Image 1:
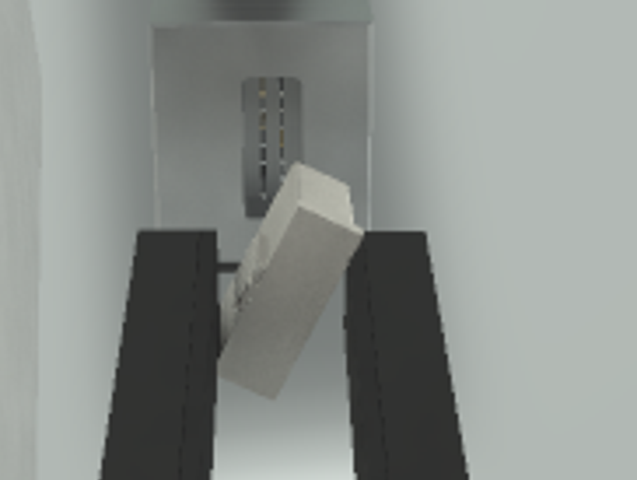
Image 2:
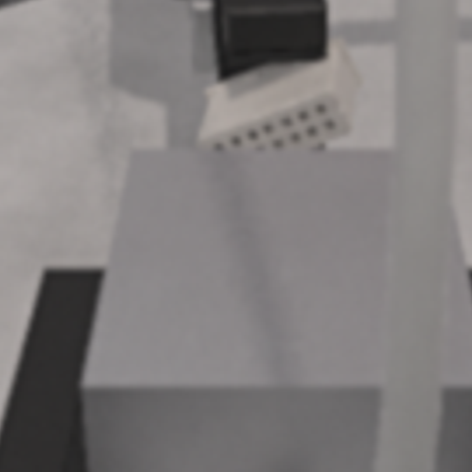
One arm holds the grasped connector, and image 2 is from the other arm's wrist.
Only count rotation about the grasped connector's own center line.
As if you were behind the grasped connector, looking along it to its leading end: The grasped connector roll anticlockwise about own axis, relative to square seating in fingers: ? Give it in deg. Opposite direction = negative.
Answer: -26
